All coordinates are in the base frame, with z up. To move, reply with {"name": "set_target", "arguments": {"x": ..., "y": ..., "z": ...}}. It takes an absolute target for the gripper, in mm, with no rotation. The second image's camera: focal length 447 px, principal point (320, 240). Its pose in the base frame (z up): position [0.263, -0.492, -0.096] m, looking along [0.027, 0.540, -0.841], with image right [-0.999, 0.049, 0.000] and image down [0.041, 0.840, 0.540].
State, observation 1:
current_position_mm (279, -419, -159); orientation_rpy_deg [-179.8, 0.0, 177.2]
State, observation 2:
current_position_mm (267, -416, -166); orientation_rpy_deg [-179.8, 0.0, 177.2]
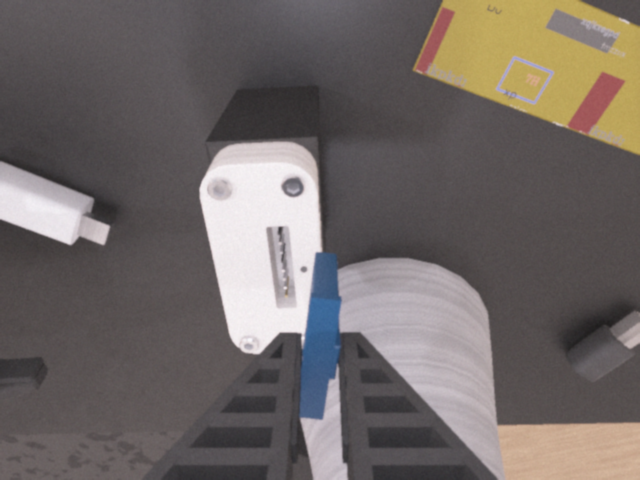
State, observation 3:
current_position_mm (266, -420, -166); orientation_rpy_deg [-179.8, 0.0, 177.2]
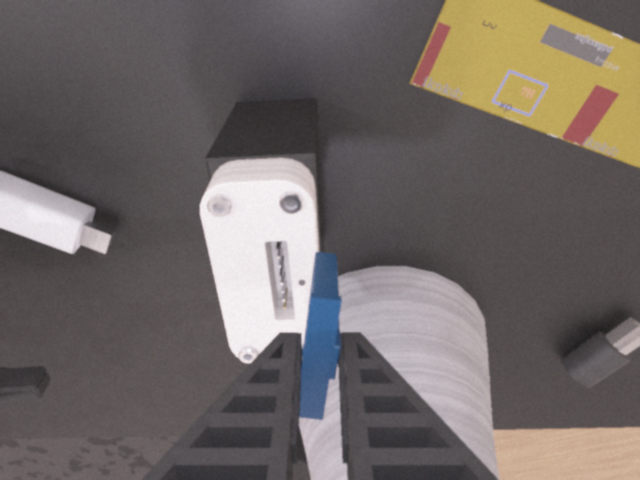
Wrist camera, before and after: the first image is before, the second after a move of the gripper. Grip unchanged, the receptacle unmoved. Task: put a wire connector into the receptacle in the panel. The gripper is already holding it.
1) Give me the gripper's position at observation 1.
(279, -419, -159)

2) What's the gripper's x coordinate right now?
266

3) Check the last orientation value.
[-179.8, 0.0, 177.2]

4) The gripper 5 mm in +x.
{"name": "set_target", "arguments": {"x": 271, "y": -420, "z": -166}}
